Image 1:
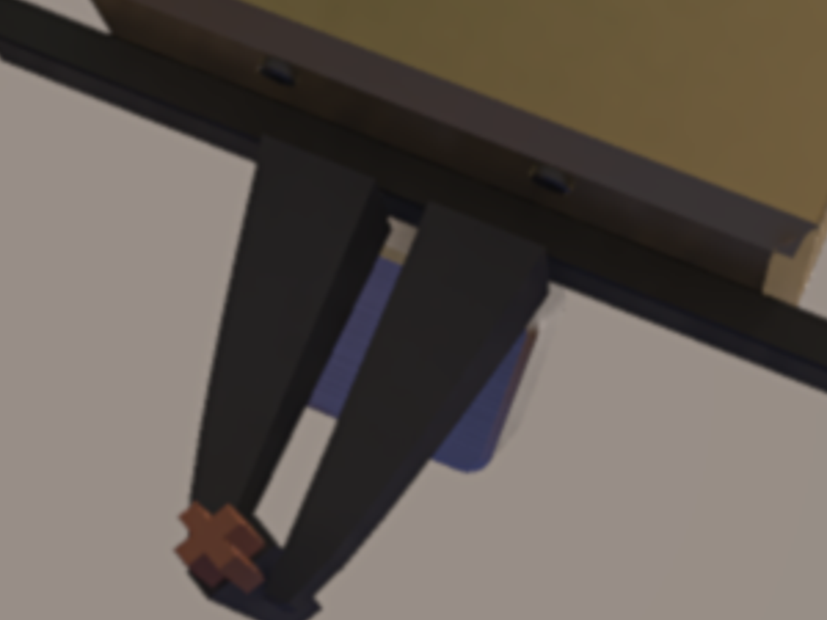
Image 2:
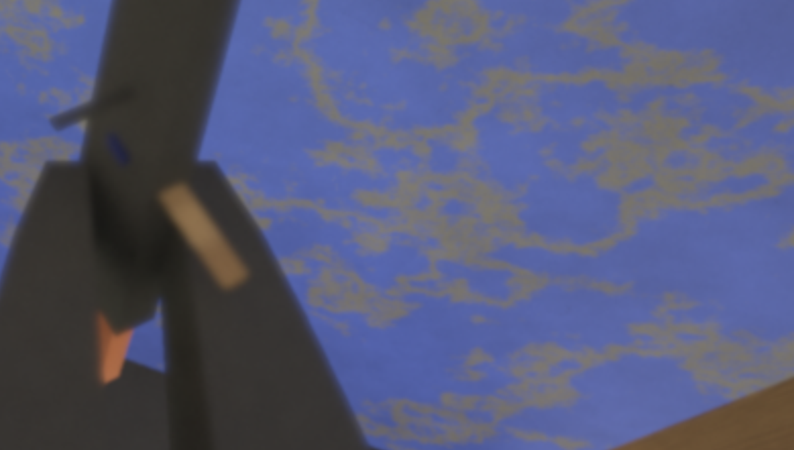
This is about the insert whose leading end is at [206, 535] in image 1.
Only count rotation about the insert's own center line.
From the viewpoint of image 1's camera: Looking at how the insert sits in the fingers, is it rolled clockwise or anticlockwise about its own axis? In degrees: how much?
27° clockwise

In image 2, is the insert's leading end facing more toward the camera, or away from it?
Away

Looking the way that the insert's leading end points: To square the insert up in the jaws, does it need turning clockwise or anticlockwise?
Clockwise

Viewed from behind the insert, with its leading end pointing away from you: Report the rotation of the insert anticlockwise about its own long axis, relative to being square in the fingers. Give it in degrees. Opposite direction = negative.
27
